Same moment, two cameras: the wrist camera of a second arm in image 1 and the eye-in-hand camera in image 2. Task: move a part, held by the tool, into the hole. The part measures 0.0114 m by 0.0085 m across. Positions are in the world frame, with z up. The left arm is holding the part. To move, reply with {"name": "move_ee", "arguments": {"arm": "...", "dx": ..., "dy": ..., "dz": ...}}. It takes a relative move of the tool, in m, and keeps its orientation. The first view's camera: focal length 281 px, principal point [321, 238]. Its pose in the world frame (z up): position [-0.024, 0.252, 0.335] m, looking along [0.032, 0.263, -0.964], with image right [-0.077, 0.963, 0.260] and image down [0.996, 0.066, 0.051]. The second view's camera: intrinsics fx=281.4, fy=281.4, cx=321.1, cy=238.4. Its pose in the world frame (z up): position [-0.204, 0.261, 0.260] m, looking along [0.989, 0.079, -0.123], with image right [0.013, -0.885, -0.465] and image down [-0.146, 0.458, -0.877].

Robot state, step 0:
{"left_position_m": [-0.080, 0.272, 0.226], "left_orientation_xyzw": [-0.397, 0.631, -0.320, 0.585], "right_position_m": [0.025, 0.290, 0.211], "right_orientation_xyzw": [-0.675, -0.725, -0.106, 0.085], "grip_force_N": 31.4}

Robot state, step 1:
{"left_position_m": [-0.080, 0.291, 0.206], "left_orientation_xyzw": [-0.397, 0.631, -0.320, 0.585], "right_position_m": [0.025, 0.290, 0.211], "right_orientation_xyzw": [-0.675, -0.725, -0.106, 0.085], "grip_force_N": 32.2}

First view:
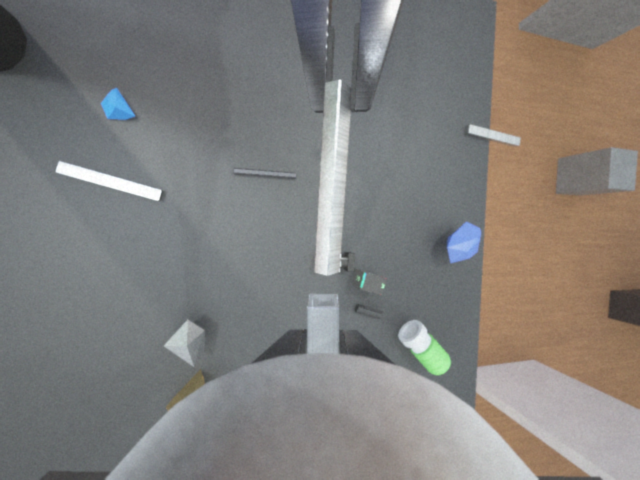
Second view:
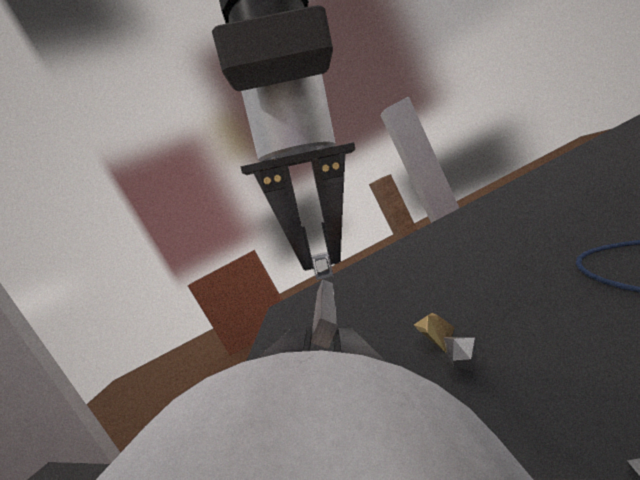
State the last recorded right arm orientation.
[-0.675, -0.725, -0.106, 0.085]
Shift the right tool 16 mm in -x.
{"name": "move_ee", "arguments": {"arm": "right", "dx": -0.016, "dy": 0.000, "dz": 0.000}}
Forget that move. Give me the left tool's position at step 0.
[-0.080, 0.272, 0.226]
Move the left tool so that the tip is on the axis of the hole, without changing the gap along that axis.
{"name": "move_ee", "arguments": {"arm": "left", "dx": 0.002, "dy": -0.005, "dz": 0.013}}
